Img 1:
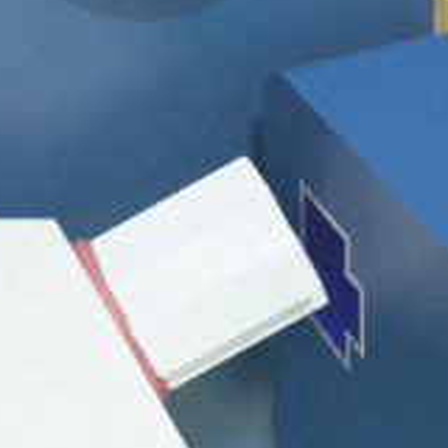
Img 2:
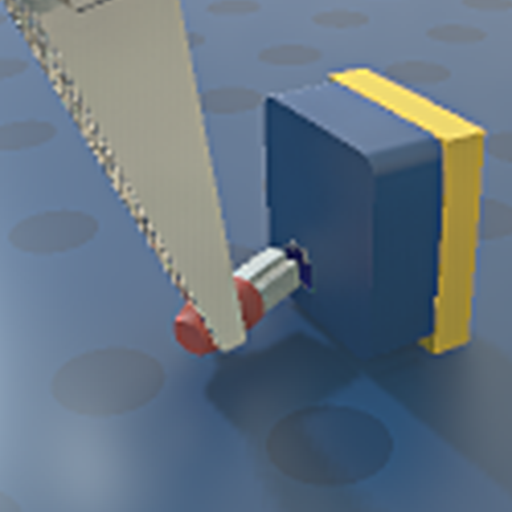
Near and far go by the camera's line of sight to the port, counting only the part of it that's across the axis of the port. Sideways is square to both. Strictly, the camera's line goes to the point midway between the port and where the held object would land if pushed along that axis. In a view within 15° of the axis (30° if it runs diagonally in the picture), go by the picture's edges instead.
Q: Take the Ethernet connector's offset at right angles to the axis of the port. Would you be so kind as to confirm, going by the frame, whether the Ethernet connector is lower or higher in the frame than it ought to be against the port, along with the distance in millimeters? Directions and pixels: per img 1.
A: Higher, 4.4 mm
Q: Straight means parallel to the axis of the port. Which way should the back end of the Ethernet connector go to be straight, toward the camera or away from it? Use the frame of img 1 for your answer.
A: Toward the camera, by 18°.
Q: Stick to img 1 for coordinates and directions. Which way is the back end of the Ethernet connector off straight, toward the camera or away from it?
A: Away from the camera, by 18°.
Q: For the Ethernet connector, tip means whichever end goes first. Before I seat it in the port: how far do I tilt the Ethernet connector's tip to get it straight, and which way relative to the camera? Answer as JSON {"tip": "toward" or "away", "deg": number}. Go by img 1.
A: {"tip": "away", "deg": 18}
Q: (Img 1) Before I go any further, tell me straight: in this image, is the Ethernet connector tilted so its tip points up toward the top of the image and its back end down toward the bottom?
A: Yes
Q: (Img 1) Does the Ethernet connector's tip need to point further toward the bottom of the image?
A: Yes
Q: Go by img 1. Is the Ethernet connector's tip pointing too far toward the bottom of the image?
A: No
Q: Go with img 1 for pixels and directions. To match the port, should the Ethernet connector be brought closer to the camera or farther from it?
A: Farther
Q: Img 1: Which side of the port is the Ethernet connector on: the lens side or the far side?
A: the lens side
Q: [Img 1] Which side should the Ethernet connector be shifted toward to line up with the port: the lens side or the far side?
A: the far side
